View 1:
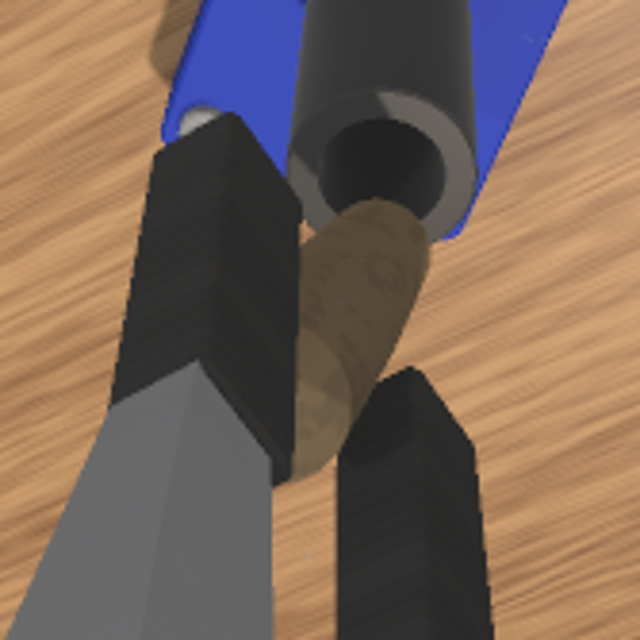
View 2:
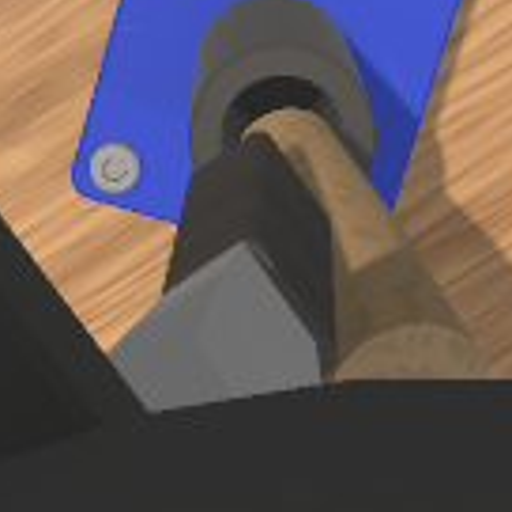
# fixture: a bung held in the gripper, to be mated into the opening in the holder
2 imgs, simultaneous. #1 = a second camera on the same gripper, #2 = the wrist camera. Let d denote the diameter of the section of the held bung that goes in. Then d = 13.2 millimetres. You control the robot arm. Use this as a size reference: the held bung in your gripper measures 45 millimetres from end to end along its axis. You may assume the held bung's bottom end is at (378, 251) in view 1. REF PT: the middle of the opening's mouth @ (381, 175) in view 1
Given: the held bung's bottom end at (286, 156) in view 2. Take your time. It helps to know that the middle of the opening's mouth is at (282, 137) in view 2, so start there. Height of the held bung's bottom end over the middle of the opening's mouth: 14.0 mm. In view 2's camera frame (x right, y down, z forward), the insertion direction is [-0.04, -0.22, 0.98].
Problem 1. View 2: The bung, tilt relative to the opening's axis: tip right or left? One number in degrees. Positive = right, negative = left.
-11.5
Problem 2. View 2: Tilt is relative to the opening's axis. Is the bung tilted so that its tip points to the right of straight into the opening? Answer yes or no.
no
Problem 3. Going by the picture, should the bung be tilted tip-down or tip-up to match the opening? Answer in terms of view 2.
tip-down
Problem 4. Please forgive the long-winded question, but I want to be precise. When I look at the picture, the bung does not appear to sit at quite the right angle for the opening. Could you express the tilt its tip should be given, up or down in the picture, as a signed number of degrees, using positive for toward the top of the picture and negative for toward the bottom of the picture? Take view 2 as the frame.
-15.3°
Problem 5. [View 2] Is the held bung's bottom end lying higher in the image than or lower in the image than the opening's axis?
higher
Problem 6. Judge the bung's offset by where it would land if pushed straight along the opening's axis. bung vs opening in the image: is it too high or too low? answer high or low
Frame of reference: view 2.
high
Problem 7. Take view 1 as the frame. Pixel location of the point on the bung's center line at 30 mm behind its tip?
(308, 343)
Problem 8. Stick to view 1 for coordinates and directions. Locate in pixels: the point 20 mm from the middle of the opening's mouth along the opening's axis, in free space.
(377, 277)
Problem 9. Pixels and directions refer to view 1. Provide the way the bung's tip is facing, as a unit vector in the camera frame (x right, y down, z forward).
[0.23, -0.18, 0.96]
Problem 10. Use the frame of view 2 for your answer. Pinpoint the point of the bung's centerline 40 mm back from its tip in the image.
(392, 367)
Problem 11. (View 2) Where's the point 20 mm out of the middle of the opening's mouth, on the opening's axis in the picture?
(287, 176)
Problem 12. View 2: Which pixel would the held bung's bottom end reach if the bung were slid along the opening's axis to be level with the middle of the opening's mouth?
(282, 130)
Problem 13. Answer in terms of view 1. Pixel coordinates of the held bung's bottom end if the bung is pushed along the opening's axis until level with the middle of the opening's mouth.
(381, 181)
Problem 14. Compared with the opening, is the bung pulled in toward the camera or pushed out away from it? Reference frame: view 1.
Pushed out
